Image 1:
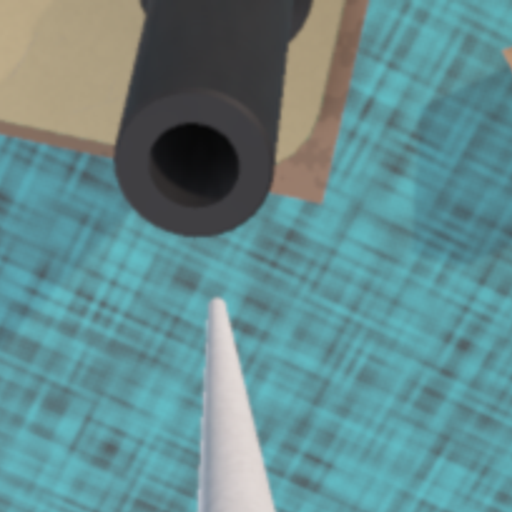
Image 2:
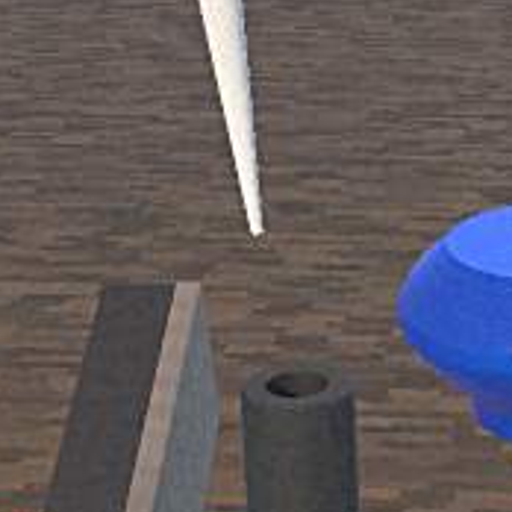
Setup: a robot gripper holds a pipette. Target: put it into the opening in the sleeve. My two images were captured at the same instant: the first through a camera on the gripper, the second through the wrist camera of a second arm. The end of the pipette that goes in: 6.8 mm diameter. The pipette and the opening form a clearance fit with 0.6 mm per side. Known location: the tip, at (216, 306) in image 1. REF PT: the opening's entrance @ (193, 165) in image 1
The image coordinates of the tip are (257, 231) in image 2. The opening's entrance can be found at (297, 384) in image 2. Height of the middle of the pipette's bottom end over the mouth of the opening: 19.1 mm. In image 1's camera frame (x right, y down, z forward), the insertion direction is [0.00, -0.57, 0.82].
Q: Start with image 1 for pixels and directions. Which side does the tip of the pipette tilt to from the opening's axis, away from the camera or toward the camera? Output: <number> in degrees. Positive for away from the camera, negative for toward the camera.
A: +1.4
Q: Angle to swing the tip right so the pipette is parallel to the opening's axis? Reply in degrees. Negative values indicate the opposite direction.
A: +5.7
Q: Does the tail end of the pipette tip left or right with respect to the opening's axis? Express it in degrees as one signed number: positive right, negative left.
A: +5.7
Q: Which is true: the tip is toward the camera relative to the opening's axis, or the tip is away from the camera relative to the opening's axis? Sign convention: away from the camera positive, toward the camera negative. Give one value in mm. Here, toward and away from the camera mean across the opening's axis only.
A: +3.5
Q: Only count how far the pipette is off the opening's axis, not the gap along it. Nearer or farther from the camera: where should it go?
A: nearer
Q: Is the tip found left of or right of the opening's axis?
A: Right
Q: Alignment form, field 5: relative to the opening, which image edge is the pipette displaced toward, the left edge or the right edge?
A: Right edge
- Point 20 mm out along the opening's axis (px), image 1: (176, 265)
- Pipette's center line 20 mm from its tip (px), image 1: (227, 421)
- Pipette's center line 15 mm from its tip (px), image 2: (238, 115)
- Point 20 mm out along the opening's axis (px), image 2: (290, 231)
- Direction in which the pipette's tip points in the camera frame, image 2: [0.10, 0.95, 0.30]
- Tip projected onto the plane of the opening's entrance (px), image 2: (264, 376)
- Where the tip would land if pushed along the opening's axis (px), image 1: (230, 209)
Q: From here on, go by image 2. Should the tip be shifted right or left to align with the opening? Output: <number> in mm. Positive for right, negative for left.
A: +4.0
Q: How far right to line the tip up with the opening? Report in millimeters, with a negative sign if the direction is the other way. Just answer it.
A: +4.0
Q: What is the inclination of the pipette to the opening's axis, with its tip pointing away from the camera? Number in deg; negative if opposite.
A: +1.8
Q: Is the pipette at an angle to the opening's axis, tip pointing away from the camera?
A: Yes
